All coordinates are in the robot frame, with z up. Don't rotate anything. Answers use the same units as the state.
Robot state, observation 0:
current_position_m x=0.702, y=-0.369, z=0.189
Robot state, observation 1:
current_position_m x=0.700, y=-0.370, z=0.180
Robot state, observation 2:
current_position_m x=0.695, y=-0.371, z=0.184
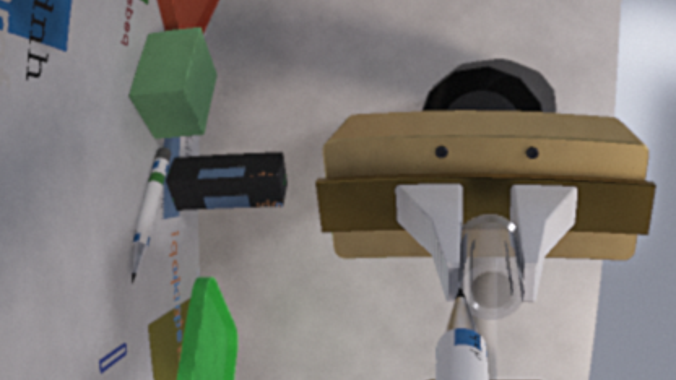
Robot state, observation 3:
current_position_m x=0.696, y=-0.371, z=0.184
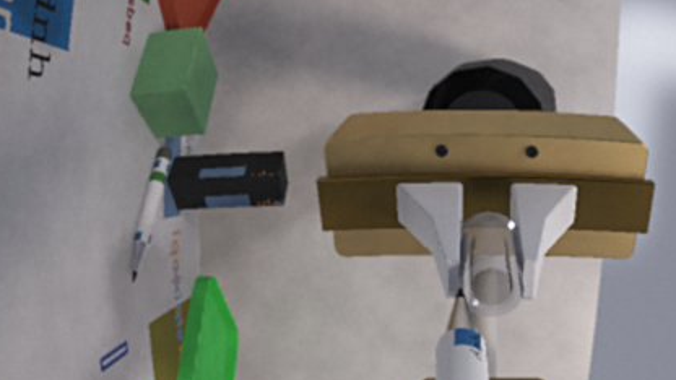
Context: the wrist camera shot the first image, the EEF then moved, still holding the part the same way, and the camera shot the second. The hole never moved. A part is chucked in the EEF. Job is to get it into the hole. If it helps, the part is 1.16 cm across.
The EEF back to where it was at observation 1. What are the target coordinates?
x=0.700, y=-0.370, z=0.180
